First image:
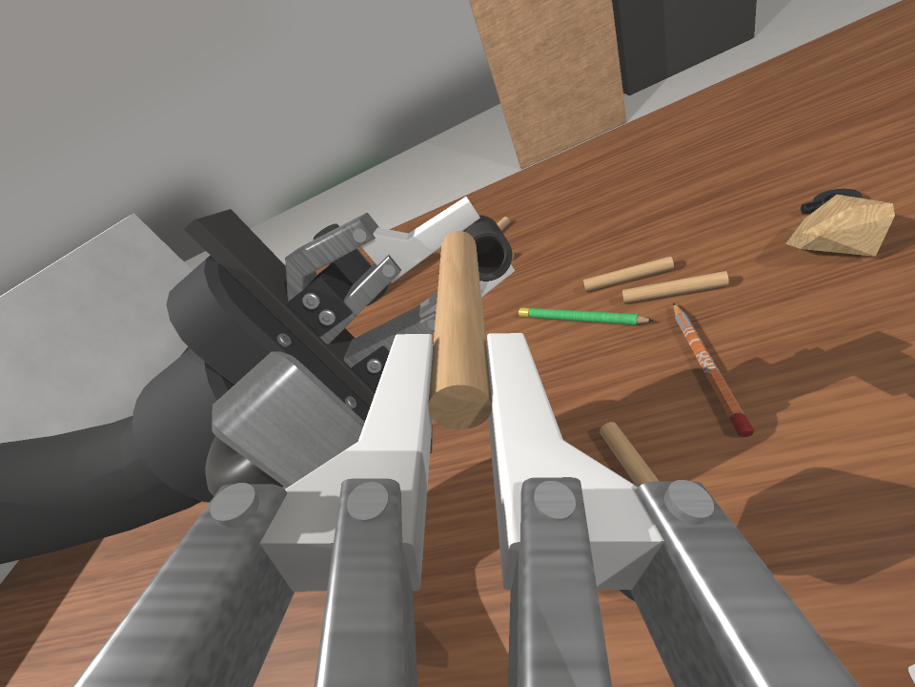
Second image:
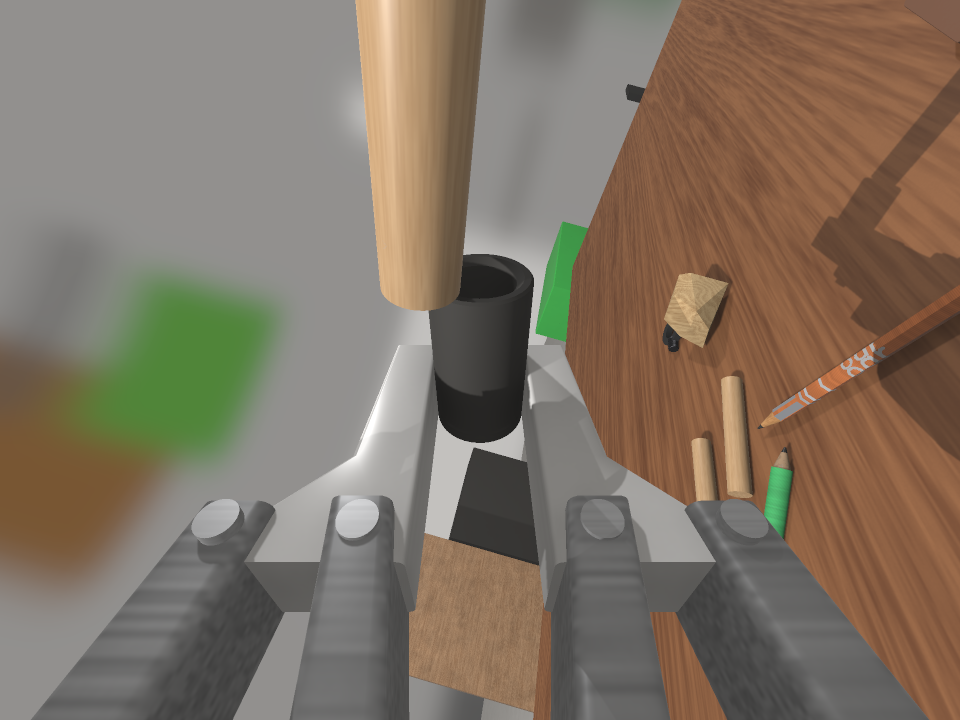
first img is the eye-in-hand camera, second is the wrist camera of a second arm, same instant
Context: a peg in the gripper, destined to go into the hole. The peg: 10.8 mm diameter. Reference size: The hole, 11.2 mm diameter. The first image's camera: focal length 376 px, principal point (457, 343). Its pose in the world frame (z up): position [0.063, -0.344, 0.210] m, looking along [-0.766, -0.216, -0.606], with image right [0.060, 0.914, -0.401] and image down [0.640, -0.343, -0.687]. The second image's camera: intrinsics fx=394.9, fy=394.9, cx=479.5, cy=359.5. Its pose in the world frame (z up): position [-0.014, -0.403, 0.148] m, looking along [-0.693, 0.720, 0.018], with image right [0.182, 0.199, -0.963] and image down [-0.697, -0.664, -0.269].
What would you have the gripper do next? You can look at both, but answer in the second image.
Swing the peg's back end 6° left and 7° away from the camera, pivoting on its tip. Move the peg 8.5 mm right and 4.7 mm away from the camera. Then push it straight in.
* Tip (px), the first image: (458, 247)
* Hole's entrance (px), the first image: (487, 257)
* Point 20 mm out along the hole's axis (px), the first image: (494, 277)
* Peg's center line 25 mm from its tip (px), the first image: (459, 286)
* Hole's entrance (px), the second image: (479, 275)
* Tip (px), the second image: (420, 285)
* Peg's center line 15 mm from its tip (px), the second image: (421, 172)
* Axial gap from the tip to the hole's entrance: 1.3 mm
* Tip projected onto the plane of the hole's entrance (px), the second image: (421, 294)
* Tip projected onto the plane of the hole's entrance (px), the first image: (458, 246)
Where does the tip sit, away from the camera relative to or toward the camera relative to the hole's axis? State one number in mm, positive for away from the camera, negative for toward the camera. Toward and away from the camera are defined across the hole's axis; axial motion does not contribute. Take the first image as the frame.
-5.8
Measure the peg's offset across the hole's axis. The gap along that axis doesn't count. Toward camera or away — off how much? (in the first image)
5.8 mm toward the camera.
